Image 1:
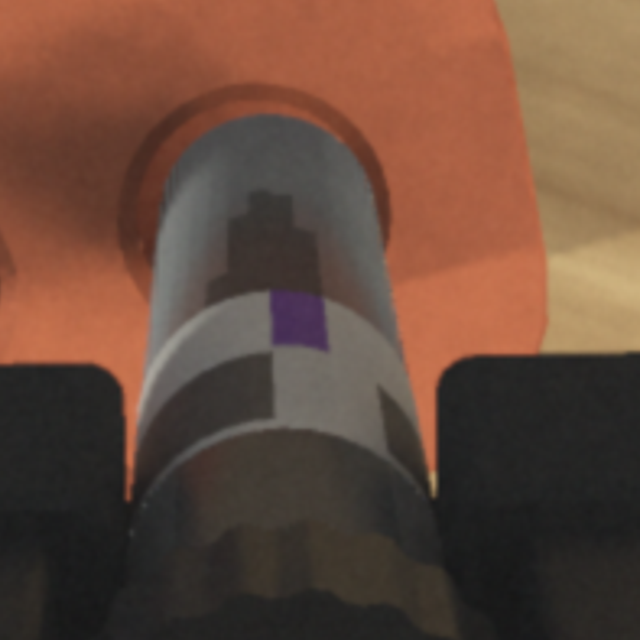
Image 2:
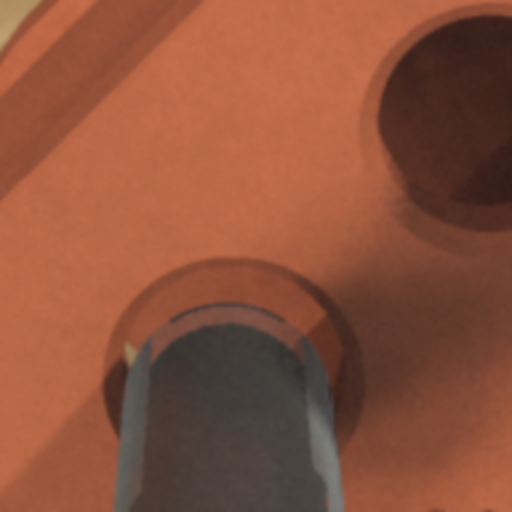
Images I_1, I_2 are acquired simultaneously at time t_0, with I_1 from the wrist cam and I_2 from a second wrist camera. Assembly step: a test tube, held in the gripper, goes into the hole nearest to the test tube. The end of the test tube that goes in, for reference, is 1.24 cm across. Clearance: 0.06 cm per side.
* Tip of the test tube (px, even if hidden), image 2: (227,398)
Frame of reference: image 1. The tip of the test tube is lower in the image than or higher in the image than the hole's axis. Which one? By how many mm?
0 mm
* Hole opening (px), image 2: (233,381)
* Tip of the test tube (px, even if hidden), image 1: (267,215)
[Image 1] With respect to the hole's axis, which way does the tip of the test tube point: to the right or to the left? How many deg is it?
Right, 3 deg
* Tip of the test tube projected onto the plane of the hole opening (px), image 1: (266,213)
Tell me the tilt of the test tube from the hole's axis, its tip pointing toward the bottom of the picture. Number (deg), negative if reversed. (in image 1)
-4
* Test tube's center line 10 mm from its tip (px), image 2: (228,476)
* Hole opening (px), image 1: (254,219)
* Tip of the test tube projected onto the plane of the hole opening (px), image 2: (227,392)
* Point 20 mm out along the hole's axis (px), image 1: (281,295)
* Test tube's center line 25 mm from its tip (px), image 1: (273,348)
